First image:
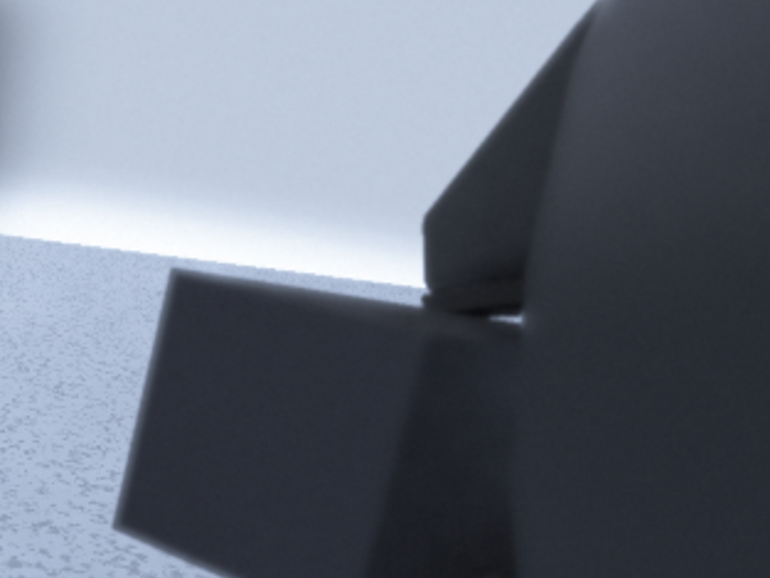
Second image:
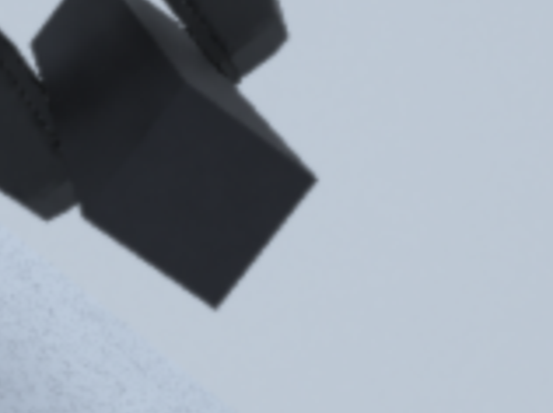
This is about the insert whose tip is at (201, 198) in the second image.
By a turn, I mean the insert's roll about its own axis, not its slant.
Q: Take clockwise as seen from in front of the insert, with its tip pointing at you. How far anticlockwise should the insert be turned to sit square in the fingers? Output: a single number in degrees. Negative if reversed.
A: -16
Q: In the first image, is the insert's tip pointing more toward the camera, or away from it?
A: Away
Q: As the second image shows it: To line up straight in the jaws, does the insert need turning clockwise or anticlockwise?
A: Clockwise
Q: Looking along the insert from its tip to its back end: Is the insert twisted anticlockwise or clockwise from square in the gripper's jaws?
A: Anticlockwise
